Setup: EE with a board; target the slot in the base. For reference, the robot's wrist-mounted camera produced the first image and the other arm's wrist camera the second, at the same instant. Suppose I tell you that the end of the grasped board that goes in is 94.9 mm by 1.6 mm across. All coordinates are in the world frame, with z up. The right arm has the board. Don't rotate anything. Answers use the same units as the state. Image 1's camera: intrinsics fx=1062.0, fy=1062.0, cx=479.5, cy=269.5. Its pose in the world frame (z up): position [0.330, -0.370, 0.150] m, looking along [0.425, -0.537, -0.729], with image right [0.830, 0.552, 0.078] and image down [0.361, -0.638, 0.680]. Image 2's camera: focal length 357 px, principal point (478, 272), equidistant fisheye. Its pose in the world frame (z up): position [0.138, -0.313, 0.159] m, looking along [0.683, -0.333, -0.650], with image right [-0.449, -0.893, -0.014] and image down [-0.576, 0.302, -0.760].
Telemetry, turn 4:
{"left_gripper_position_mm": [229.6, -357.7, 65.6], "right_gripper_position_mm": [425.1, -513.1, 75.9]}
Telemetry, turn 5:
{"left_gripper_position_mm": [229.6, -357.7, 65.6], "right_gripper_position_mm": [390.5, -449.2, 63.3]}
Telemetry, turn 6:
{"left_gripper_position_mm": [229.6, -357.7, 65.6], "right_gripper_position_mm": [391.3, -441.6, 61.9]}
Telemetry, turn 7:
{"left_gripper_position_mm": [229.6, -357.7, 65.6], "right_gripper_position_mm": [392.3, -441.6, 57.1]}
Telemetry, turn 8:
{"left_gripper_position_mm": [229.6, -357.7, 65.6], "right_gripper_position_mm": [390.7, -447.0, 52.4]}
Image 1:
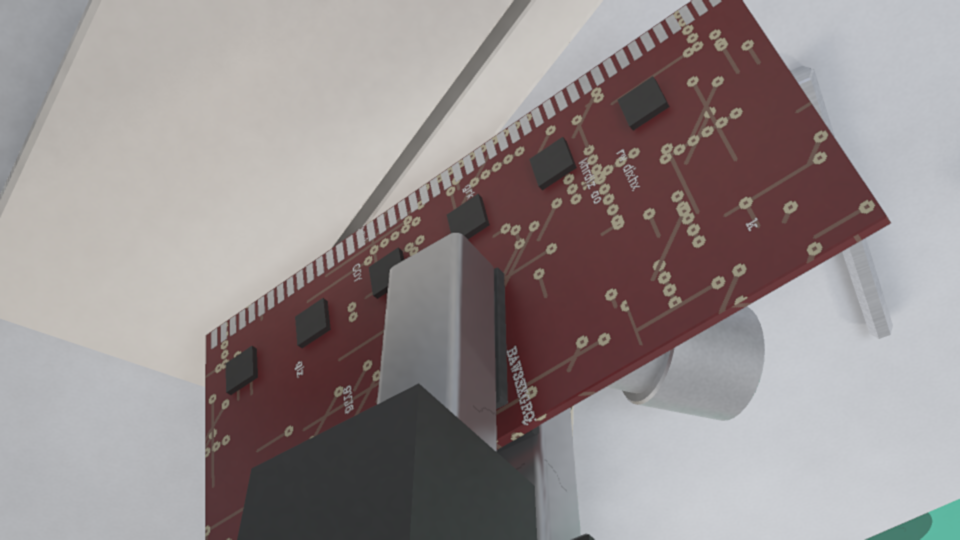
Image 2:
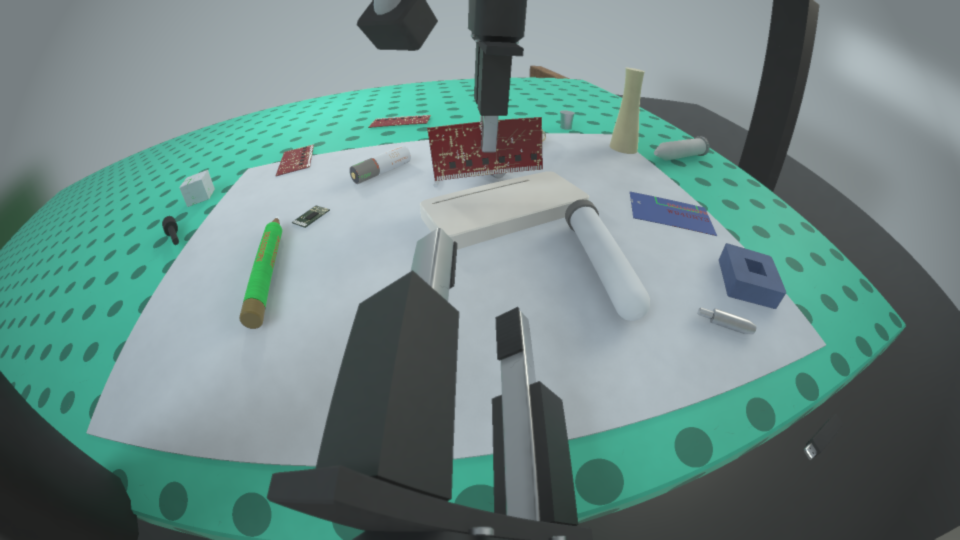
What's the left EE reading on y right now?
-357.7 mm
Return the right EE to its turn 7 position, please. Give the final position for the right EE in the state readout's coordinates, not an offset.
[392.3, -441.6, 57.1]
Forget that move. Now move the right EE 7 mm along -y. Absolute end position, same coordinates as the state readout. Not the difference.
[390.7, -454.0, 52.4]
